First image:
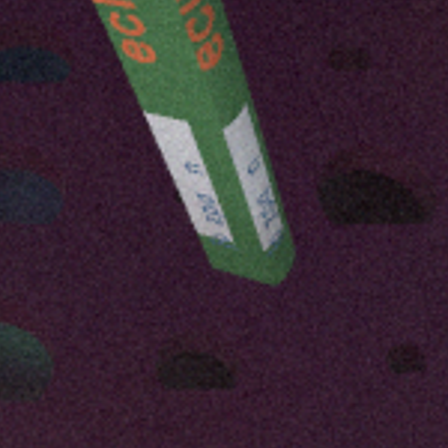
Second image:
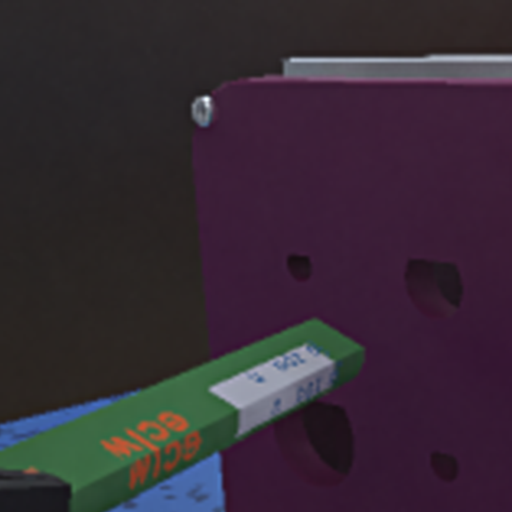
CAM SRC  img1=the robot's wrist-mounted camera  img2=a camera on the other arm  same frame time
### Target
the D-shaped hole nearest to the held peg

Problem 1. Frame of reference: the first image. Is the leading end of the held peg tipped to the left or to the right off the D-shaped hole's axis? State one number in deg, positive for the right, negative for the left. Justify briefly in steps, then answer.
Leading end at x=253, y=258
30 mm back along its center line: x=200, y=113
If it were straight, that would be at x=289, y=91
The difference has a component of 83.0 px to the left
At about 10.11 px/mm, that's 83.0 / 10.11 = 8.2 mm
Its back end leans asin(8.2 / 30) = 16° that way, so its leading end points to the right
Answer: 16
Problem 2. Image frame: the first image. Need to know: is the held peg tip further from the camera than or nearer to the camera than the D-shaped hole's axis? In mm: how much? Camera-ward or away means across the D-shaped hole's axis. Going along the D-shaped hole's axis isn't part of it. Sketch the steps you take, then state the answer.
The first image: leading end at x=253, y=258, D-shaped hole at x=198, y=366
The second image: leading end at x=333, y=349, D-shaped hole at x=433, y=283
Let g be the gap along the axis, d the offset away from the first image's camera, and s the offset to the right in the first image
s ≈ 4.0 mm
In the first image it looks 14.1 mm out along the axis: 0.45 g + 0.89 d - 0.03 s = 14.1
In the second image it looks 16.4 mm out along the axis: 0.68 g + 0.39 d + 0.62 s = 16.4
Solving: g = 15.9 mm, d = 7.9 mm
Answer: Further, 7.9 mm
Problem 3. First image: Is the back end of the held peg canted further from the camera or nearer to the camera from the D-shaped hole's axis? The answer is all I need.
Nearer
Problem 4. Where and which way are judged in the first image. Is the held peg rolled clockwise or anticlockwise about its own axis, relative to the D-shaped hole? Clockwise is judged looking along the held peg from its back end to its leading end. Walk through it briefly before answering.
Across its leading end, its midline runs from x=221, y=249 to x=287, y=268
Matched to the D-shaped hole, that would run from x=218, y=264 to x=289, y=252
So it's rolled about 27° clockwise
Answer: Clockwise
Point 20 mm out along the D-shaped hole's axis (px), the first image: x=212, y=289
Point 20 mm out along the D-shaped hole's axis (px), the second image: x=337, y=314
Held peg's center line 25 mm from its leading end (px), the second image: x=237, y=394
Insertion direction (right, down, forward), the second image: [0.58, -0.16, 0.80]
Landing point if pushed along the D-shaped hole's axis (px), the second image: x=407, y=322
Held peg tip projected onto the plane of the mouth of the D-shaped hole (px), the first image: x=238, y=321
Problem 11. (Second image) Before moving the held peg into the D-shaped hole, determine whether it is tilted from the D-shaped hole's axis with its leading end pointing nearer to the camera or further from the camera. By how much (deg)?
Further, 17°
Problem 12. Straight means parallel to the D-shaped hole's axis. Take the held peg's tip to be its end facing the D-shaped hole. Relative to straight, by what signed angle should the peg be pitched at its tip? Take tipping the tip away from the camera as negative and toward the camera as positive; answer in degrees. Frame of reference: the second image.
+17°
